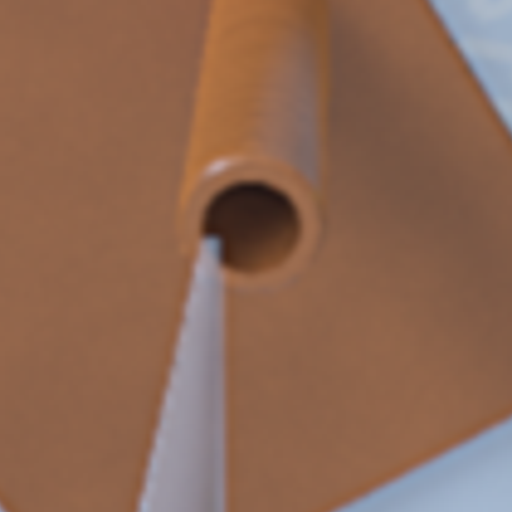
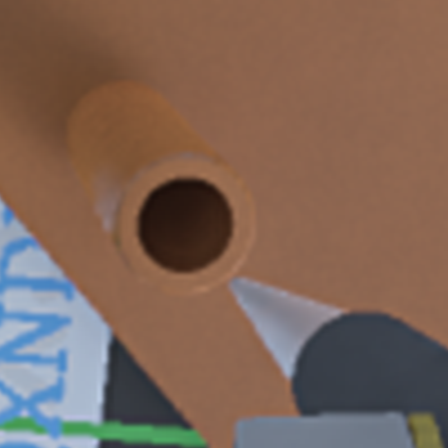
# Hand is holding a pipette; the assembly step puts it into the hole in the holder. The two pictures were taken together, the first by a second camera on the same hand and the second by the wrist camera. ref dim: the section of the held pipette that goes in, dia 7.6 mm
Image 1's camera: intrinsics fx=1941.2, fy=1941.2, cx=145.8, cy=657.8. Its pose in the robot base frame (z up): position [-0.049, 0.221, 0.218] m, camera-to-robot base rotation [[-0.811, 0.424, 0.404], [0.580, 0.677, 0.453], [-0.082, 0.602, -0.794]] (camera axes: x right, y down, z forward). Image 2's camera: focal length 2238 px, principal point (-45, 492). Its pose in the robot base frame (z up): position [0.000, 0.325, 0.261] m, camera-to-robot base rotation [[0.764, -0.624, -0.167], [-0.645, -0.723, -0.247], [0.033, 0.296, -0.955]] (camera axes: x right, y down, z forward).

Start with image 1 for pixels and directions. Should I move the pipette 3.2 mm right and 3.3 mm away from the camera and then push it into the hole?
Not yet. Tilt the pipette's rear end 5 deg towards the camera, pivoting on its tip. Then make that move, and push it straight in.
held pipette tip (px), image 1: (211, 245)
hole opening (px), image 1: (251, 228)
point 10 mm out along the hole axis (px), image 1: (246, 278)
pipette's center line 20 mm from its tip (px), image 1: (196, 382)
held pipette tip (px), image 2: (238, 285)
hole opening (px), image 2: (185, 225)
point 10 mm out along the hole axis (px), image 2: (200, 245)
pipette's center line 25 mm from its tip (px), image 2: (286, 323)
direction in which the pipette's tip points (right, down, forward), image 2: [-0.03, -0.21, 0.98]
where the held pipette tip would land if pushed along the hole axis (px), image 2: (219, 259)
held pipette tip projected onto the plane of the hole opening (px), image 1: (218, 189)
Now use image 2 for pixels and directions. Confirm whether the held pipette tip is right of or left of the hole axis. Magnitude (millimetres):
3.2 mm right
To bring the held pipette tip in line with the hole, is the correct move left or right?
left
